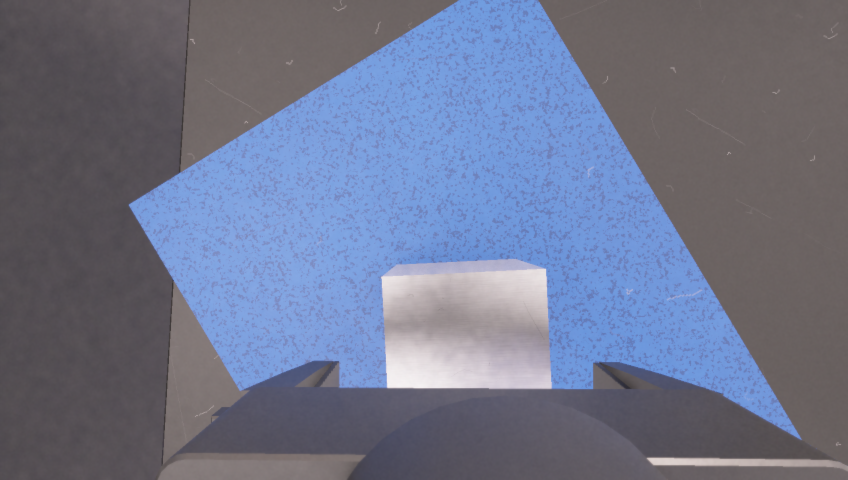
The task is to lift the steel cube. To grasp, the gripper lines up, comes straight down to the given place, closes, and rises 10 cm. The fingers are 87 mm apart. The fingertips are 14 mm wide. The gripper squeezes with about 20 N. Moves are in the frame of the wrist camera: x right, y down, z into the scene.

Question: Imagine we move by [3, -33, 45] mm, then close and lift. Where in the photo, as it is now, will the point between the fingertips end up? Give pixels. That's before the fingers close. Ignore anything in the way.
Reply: [461, 276]

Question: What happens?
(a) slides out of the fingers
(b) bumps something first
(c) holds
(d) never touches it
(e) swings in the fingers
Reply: e

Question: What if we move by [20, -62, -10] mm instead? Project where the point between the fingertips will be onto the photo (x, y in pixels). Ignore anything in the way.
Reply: [531, 201]

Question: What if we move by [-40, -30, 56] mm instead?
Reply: [369, 280]

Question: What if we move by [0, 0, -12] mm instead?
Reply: [468, 394]
